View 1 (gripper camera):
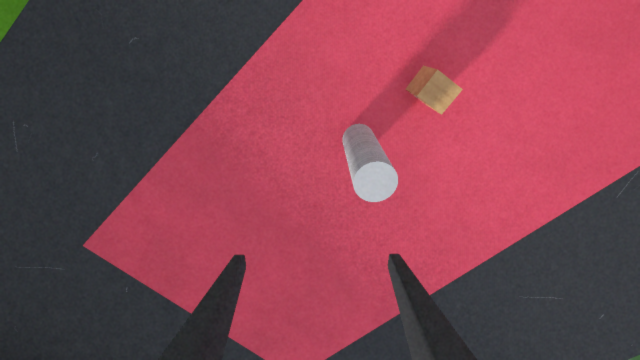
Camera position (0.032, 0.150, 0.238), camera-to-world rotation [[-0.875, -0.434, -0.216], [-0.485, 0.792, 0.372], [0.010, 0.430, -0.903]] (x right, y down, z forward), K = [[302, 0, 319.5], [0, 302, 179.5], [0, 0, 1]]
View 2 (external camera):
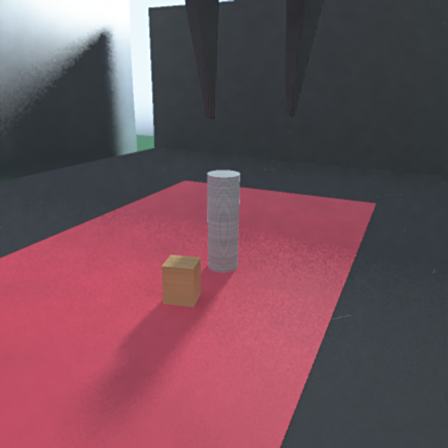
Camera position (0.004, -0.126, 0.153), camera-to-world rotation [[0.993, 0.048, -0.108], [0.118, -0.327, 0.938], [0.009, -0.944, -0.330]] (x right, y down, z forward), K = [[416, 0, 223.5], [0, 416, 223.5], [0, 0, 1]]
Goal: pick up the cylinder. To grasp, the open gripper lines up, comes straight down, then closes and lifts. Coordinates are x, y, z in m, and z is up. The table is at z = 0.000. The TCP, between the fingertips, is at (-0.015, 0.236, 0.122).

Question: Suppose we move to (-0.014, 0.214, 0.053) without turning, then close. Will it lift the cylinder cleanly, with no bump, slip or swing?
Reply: No
